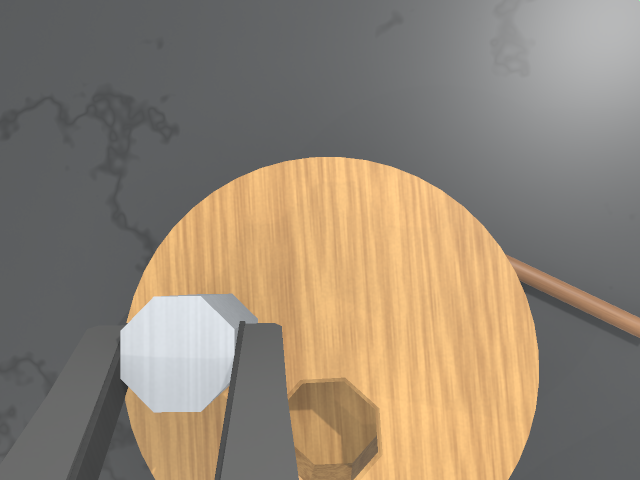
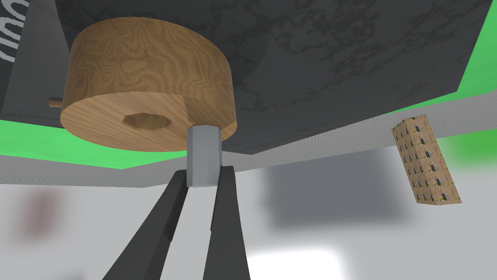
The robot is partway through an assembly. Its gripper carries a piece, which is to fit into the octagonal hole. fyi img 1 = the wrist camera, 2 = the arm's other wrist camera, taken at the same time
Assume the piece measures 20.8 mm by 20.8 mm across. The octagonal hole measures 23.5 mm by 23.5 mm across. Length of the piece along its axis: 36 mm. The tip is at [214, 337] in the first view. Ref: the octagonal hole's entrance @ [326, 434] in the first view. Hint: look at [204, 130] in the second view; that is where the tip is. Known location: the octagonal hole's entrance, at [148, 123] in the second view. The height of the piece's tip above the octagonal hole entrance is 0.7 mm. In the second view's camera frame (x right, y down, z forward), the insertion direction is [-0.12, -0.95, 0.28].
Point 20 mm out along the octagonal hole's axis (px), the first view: [319, 457]
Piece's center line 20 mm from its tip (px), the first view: [196, 345]
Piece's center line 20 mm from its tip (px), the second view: [204, 160]
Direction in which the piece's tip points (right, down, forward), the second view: [-0.07, -0.96, 0.27]
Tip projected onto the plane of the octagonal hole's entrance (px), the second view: [204, 129]
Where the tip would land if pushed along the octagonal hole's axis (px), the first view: [215, 337]

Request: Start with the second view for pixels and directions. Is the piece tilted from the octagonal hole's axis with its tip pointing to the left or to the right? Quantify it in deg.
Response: Right, 2°

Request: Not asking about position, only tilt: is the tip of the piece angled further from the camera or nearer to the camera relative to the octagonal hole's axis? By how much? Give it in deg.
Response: Nearer, 2°

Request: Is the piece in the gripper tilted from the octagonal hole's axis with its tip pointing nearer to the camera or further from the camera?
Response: Nearer

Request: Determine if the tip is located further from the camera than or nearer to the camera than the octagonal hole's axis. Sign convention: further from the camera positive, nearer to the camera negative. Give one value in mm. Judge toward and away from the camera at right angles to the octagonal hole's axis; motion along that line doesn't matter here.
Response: 10.4

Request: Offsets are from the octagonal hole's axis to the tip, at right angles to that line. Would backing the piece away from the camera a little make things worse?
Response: Yes

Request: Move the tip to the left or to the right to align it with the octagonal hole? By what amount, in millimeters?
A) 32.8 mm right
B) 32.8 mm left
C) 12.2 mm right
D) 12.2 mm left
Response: B

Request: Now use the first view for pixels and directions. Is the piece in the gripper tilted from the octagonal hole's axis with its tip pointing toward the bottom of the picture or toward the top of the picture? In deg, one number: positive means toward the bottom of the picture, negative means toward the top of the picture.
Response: 1
